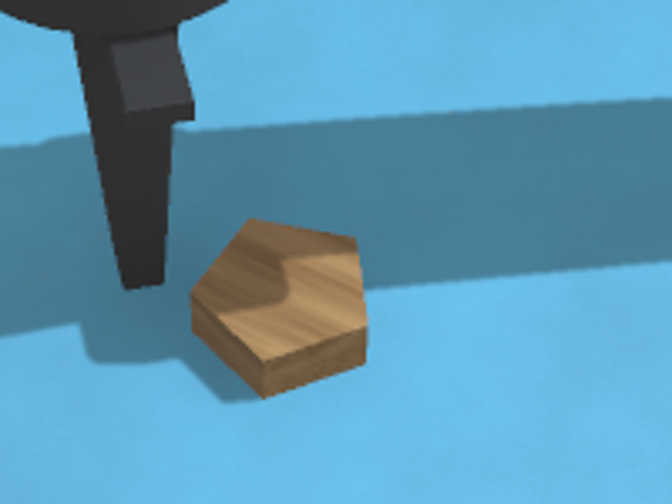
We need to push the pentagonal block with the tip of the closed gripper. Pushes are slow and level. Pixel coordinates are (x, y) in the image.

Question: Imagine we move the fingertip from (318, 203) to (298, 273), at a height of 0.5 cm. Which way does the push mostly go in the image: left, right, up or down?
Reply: down

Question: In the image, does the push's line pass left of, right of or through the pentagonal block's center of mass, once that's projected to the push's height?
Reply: Through it

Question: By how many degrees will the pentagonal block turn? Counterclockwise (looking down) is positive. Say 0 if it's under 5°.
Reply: 0
